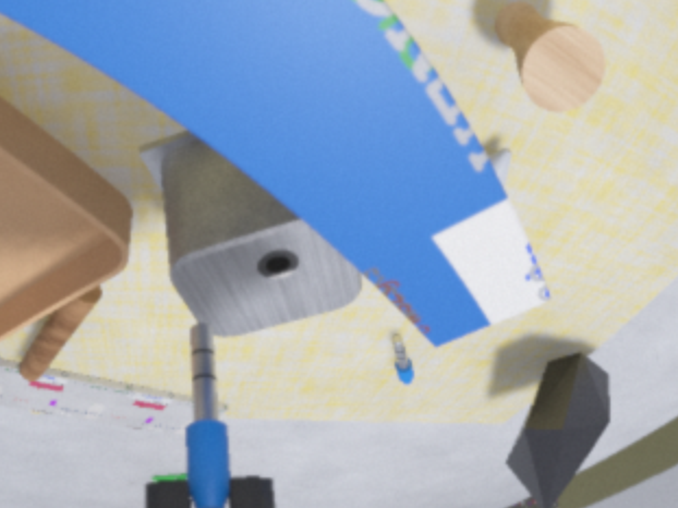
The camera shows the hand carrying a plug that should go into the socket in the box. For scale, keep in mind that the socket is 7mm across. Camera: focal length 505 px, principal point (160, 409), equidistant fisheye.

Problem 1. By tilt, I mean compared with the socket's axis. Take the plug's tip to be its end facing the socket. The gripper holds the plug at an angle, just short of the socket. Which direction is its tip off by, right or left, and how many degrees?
Right, 2 degrees

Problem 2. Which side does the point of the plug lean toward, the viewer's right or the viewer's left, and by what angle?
The viewer's right, 2°

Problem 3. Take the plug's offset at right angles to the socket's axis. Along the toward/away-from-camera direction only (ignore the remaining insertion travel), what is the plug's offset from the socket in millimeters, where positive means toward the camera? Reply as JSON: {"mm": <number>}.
{"mm": -8.9}

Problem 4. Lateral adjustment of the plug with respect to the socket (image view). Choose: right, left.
Right

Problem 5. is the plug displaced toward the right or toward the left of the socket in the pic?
toward the left

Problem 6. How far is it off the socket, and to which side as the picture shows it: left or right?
23.4 mm to the left
